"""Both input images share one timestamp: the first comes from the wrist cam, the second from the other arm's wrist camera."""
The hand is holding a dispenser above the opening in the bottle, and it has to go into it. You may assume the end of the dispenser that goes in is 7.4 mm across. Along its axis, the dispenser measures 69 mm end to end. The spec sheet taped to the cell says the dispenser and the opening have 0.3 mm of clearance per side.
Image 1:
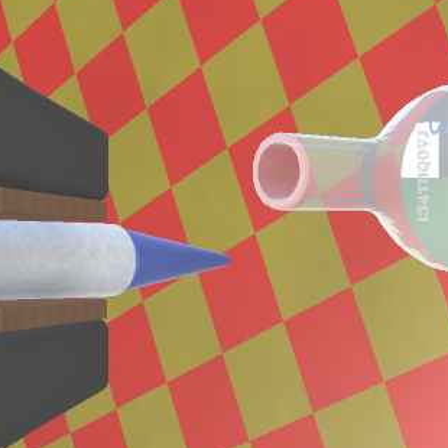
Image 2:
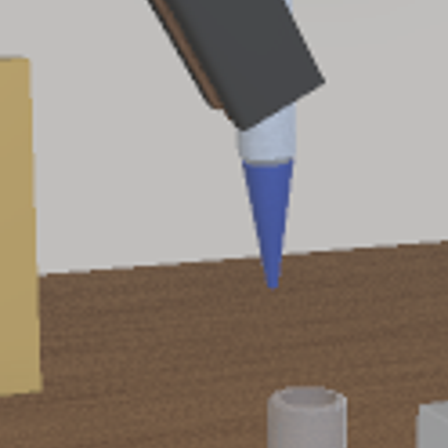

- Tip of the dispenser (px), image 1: (225, 260)
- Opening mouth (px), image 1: (278, 171)
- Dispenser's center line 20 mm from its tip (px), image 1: (106, 260)
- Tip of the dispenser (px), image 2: (272, 287)
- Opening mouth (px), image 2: (308, 397)
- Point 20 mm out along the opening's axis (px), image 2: (310, 256)
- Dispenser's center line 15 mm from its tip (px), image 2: (268, 184)
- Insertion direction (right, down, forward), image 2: [0.00, 0.97, 0.25]
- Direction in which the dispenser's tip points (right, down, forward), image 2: [0.05, 0.95, 0.29]
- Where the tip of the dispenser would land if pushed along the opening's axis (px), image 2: (271, 374)
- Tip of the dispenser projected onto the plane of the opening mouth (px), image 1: (293, 256)
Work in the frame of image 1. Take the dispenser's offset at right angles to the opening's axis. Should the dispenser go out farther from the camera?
Yes
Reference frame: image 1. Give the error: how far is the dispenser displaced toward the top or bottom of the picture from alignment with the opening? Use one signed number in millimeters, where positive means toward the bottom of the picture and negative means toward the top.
+12 mm
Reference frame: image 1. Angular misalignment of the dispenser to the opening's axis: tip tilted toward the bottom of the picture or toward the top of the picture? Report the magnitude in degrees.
2 degrees down
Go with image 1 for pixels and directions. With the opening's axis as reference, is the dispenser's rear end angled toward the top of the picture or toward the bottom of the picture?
Up
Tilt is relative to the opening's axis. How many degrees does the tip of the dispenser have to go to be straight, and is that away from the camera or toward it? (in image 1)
3°, toward the camera
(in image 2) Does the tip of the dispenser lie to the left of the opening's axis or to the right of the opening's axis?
Left
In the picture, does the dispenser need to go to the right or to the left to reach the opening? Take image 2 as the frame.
It needs to go to the right.
